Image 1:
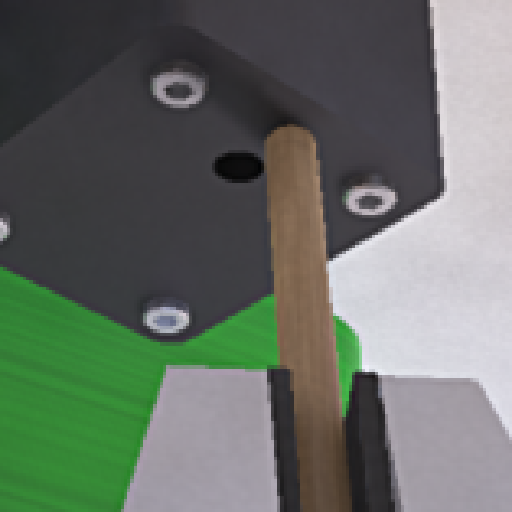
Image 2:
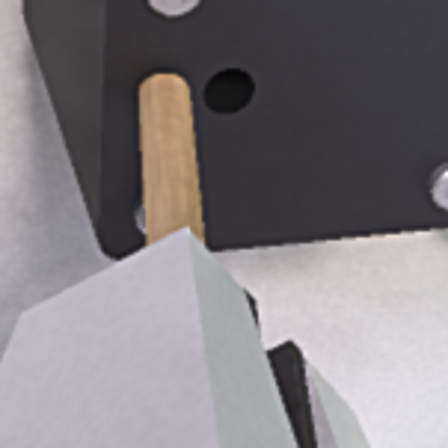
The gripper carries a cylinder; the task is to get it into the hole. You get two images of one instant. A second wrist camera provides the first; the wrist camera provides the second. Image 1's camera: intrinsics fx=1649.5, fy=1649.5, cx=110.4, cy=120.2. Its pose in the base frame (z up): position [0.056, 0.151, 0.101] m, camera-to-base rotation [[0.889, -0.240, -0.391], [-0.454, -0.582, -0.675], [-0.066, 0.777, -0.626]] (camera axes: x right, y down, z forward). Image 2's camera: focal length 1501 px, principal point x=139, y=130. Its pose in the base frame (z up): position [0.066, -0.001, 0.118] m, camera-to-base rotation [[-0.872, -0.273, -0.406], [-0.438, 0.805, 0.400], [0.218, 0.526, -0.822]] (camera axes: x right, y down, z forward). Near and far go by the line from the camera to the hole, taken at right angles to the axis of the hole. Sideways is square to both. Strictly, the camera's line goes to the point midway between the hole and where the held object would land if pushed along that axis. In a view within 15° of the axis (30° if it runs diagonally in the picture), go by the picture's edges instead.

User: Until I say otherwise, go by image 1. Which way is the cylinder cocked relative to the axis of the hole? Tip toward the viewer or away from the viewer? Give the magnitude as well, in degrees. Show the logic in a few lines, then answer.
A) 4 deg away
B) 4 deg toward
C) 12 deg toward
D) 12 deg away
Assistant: If it were straight, the cylinder would be seen about 52° from end-on
It's seen about 40° from end-on
Its back end leans 52 - 40 = 12° toward the viewer, so its tip points away from the viewer
=> D

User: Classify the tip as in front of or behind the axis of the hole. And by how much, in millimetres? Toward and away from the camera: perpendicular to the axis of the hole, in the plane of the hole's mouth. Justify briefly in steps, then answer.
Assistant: Image 1: tip at x=290, y=145, hole at x=238, y=167
Image 2: tip at x=164, y=94, hole at x=229, y=91
Let g be the gap along the axis, d the offset away from image 1's camera, and s the offset to the right in image 1
s ≈ 4.4 mm
In image 1 it looks -2.0 mm out along the axis: 0.79 g + 0.61 d - 0.01 s = -2.0
In image 2 it looks -5.0 mm across the axis (right is positive): 0.97 d - 0.26 s = -5.0
Solving: g = 0.6 mm, d = -4.0 mm
=> in front, 4.0 mm

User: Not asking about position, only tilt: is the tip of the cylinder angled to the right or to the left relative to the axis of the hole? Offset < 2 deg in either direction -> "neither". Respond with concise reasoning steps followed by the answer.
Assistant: Tip at x=290, y=145
30 mm back along its center line: x=312, y=413
If it were straight, that would be at x=291, y=461
The difference has a component of 19.5 px to the right
At about 13.72 px/mm, that's 19.5 / 13.72 = 1.4 mm
Its back end leans asin(1.4 / 30) = 3° that way, so its tip points to the left
=> left
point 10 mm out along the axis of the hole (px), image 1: x=236, y=261
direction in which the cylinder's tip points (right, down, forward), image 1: [0.03, -0.63, 0.77]
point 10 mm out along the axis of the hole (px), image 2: x=262, y=154
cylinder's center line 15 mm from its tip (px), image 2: x=173, y=210
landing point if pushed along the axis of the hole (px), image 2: x=162, y=90
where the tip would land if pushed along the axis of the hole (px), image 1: x=290, y=140
